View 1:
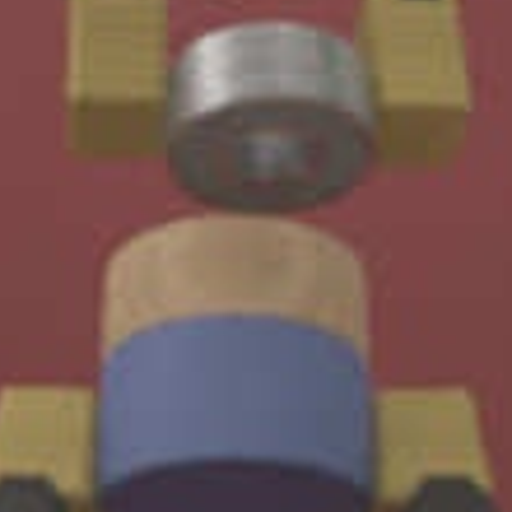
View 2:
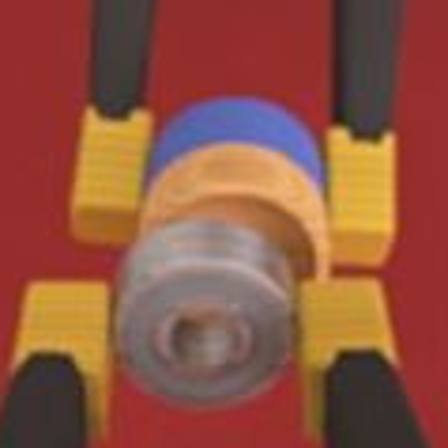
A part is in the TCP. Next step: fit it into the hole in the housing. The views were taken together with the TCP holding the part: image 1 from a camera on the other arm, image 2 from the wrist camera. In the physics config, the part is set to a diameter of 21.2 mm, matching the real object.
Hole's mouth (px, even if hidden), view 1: (235, 283)
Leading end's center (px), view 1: (271, 159)
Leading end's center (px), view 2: (203, 294)
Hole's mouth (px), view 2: (232, 265)
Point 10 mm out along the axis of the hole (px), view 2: (231, 310)
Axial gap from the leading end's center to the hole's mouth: 12 mm
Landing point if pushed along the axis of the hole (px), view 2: (207, 240)
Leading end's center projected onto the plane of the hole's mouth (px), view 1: (273, 265)
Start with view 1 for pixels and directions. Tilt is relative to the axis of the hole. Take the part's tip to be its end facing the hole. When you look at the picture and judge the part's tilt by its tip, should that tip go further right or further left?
The tip should go further left.
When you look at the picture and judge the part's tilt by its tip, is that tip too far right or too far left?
The tip is too far right.
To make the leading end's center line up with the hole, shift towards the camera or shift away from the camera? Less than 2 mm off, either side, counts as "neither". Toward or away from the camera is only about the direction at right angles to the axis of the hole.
Away
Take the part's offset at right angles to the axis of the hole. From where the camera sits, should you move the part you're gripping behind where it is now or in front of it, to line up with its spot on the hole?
Behind
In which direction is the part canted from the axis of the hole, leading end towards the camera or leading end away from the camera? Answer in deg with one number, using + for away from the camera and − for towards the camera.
0
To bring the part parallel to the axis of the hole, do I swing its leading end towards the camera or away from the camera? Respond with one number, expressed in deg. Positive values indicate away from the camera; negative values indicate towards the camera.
0
